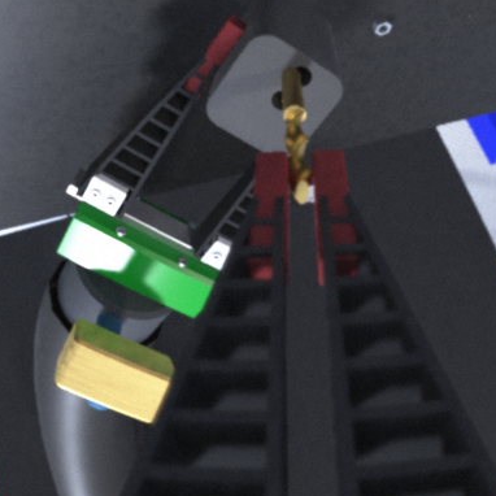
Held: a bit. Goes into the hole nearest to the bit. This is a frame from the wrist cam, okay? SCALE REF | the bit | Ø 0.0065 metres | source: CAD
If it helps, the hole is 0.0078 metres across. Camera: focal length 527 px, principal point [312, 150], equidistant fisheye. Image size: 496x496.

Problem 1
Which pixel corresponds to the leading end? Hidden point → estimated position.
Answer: [290, 75]
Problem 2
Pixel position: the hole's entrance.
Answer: [300, 76]
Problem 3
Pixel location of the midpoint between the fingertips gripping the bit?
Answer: [300, 163]
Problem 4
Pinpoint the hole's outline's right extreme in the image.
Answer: [312, 76]
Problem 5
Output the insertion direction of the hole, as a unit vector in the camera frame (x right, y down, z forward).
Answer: [-0.04, -0.54, 0.84]
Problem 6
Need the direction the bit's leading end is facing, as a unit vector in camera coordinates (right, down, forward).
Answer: [-0.08, -0.51, 0.85]
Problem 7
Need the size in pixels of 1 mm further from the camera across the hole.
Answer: 2.7
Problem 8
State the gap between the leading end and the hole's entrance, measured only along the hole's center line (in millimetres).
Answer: 0 mm
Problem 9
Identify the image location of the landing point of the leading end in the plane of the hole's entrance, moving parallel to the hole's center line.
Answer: [290, 75]
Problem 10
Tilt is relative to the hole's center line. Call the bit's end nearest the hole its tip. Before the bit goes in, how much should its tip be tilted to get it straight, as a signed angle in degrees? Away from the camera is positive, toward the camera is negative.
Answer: -2°
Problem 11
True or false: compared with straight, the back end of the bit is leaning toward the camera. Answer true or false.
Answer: true
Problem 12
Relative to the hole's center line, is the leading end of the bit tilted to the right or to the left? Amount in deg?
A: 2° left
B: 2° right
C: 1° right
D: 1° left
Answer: A
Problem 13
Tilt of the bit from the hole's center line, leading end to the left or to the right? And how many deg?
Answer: Left, 2°
